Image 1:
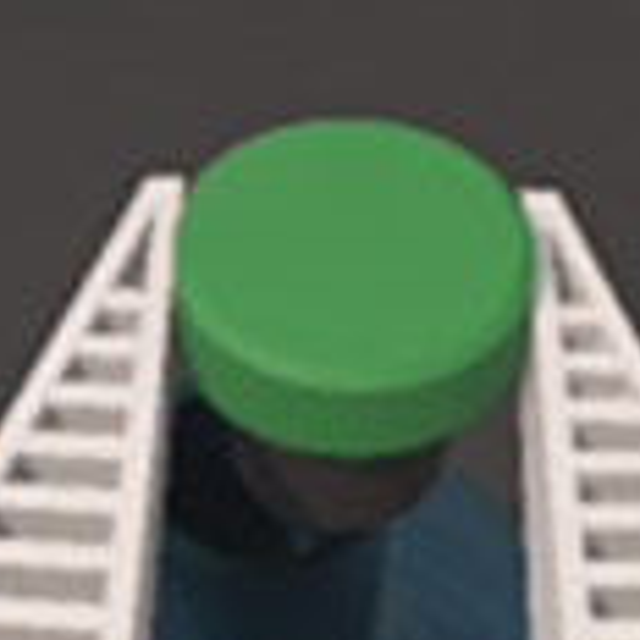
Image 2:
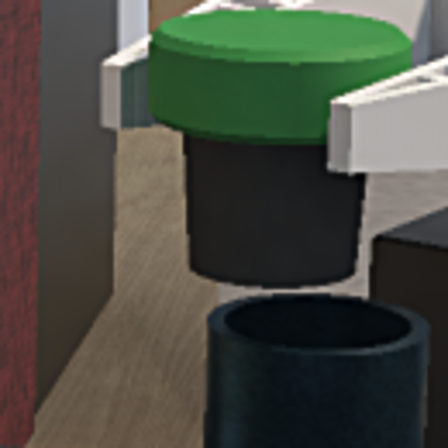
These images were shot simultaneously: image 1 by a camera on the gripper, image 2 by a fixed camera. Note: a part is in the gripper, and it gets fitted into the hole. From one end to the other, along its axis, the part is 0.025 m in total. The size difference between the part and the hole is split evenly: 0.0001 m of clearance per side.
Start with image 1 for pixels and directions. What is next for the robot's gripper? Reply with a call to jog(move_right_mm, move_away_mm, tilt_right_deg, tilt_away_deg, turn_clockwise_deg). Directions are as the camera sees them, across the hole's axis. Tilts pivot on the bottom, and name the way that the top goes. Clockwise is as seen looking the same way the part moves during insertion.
jog(-6.5, 0.8, 0, 0, 0)

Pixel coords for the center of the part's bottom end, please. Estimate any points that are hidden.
x=339, y=443

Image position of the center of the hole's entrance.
x=258, y=464

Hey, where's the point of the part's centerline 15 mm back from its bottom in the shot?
x=348, y=324

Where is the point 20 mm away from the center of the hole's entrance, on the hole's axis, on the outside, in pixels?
x=259, y=308

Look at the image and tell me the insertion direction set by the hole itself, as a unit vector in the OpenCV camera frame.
[-0.01, 0.80, 0.60]

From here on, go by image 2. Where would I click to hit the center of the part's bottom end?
x=271, y=267

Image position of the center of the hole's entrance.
x=317, y=322

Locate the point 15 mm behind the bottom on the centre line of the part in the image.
x=276, y=123

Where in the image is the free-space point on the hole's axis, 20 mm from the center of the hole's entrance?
x=326, y=129

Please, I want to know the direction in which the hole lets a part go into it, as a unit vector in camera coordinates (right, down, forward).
[0.00, 0.96, 0.26]

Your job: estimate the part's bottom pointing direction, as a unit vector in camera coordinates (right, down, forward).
[0.00, 0.97, 0.26]

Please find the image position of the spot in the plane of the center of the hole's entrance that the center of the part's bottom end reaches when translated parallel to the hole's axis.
x=270, y=308

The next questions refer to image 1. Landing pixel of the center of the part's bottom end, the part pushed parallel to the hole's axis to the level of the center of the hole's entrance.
x=337, y=474

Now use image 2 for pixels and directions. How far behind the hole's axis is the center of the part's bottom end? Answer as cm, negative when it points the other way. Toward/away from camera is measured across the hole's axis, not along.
0.4

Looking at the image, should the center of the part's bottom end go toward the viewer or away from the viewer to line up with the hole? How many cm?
0.4 cm toward
